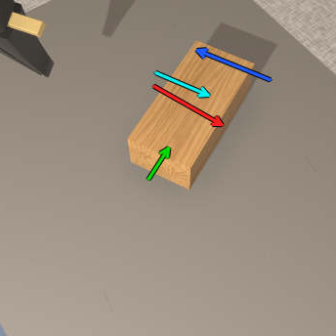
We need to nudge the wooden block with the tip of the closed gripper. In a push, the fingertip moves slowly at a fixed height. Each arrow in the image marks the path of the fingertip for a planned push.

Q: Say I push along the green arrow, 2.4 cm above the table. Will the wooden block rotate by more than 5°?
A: No.
